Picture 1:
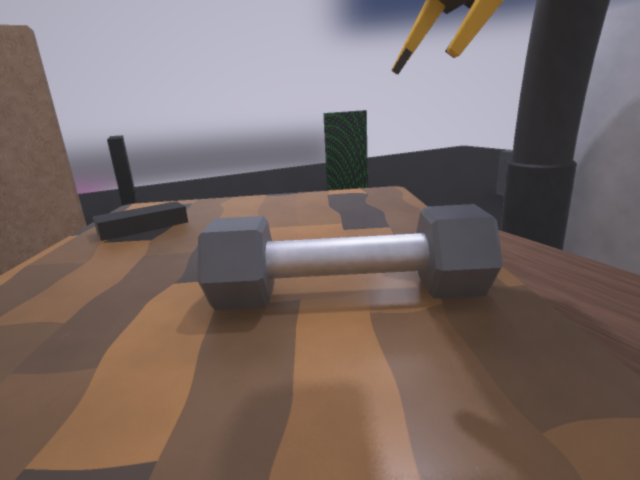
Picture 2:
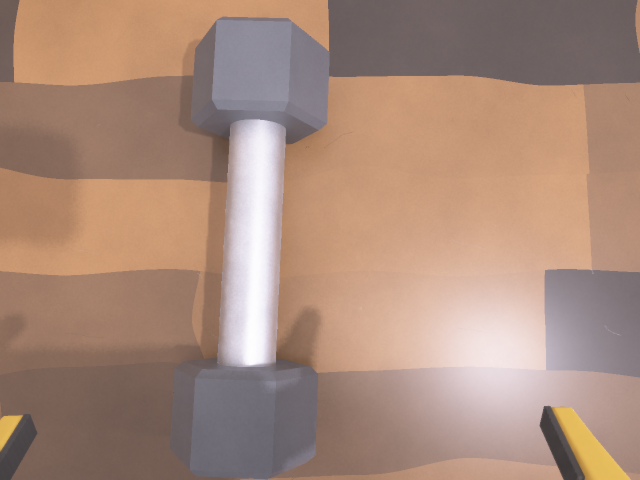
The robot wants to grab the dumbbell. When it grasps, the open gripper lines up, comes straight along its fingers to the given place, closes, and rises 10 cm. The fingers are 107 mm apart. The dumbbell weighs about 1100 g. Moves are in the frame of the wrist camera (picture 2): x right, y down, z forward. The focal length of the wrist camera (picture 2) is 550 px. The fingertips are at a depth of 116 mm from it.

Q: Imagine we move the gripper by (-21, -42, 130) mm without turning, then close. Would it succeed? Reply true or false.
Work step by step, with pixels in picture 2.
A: Open fingertips: (138, 233) and (377, 228)
Their height above the table: 13 mm
Way in: clear.
The fingers overlap it by 32 mm from their tips.
Width at the pads: 23 mm
Once gripped, the pads press on it head-on.
Weight: about 1100 g
Center of mass: (252, 243)
The pads can hold that.
Answer: true
